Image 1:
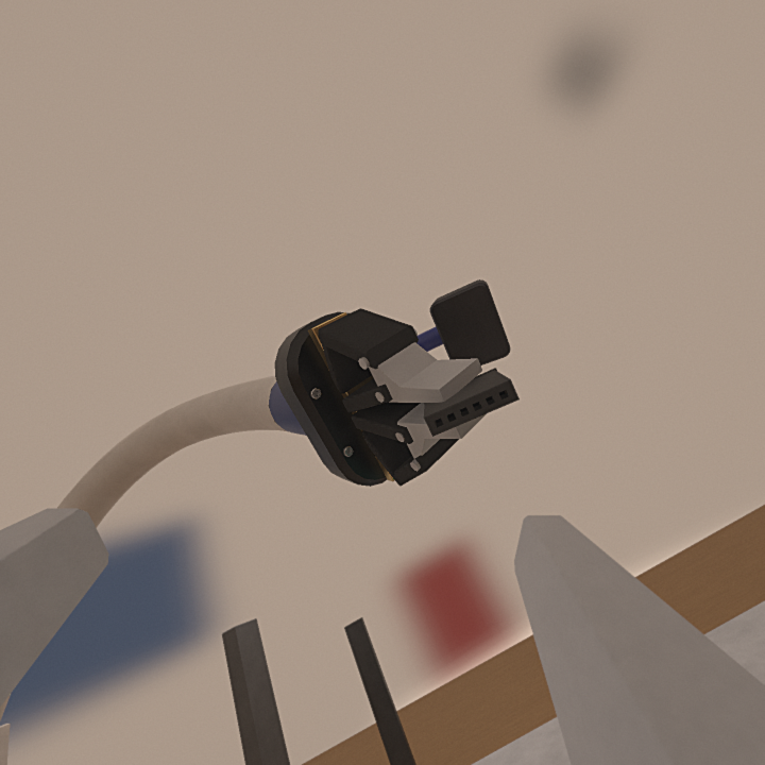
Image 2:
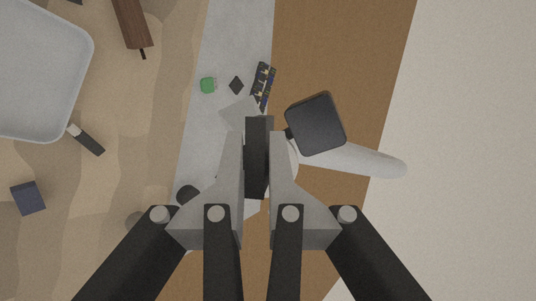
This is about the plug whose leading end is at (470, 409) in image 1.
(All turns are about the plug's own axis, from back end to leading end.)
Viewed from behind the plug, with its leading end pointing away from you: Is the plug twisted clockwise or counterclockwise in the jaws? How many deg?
2° clockwise
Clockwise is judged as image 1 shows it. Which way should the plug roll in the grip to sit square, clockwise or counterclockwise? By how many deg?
2° clockwise
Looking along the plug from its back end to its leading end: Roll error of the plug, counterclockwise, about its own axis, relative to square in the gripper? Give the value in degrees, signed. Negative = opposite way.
-2
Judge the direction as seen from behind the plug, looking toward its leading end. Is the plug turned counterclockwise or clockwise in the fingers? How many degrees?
2° clockwise
